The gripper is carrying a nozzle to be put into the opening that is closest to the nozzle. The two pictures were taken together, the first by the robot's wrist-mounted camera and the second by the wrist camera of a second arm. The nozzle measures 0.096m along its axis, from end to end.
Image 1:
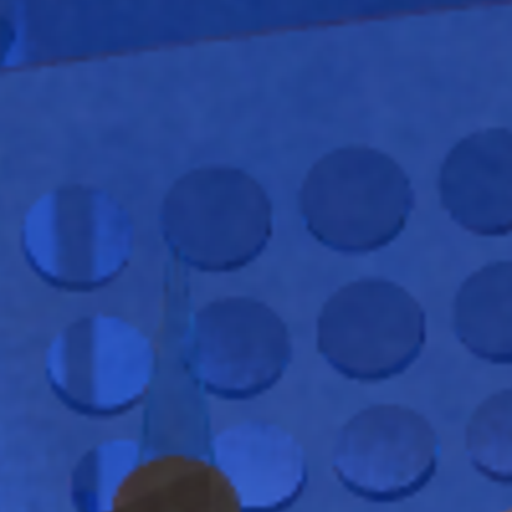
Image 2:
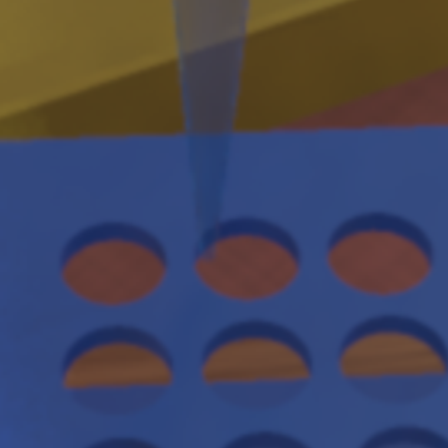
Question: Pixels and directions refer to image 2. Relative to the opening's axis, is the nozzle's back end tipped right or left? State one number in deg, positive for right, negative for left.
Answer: 0
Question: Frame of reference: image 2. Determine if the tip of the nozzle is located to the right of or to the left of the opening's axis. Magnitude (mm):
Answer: Left, 4.8 mm
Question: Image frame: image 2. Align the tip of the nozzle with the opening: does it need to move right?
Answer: Yes
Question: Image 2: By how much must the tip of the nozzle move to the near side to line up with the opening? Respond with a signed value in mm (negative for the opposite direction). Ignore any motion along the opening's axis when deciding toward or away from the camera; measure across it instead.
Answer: -2.7
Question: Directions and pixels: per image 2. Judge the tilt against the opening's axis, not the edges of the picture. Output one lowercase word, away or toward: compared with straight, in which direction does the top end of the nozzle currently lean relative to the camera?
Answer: toward
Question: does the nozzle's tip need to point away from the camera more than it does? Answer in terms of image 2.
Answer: no
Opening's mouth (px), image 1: [216, 219]
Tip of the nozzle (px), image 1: [176, 253]
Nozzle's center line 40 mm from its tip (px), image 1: [176, 434]
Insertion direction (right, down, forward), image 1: [-0.03, -0.43, 0.90]
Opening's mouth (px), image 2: [246, 258]
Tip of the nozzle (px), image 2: [207, 255]
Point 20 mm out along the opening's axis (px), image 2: [252, 139]
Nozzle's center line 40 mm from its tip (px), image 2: [210, 30]
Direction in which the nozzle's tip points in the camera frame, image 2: [0.00, 0.39, 0.92]
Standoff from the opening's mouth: 3.5 mm
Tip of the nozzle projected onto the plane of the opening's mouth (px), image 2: [207, 274]
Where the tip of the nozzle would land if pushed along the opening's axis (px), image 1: [176, 243]
